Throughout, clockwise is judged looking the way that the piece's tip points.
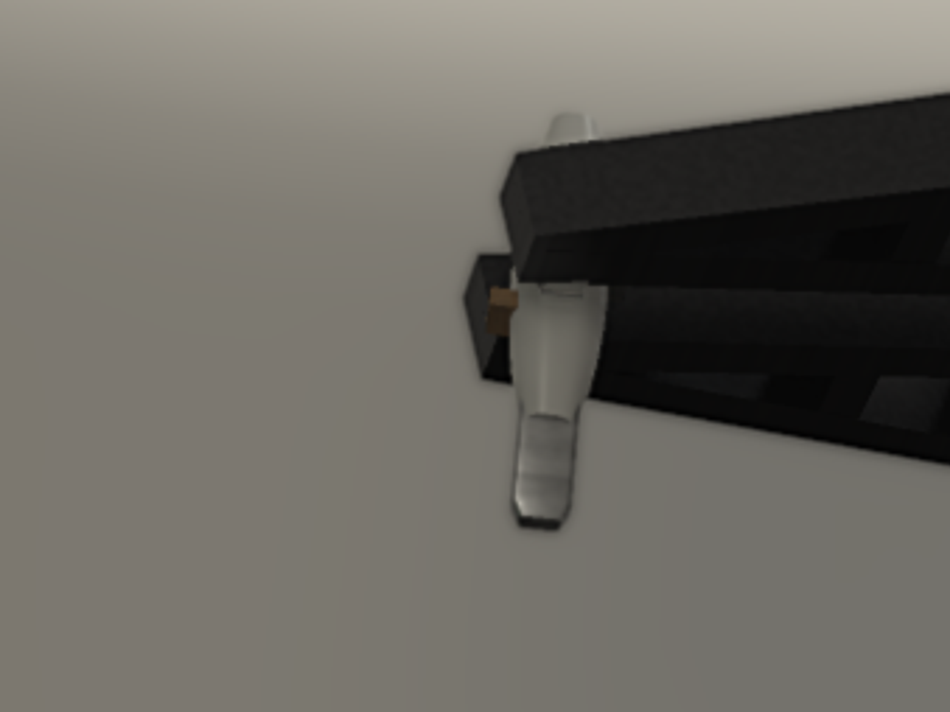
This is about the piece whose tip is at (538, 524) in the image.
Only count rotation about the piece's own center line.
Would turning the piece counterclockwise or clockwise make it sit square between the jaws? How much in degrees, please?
Counterclockwise, 8.0°
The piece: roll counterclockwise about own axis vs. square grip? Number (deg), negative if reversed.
-8.0
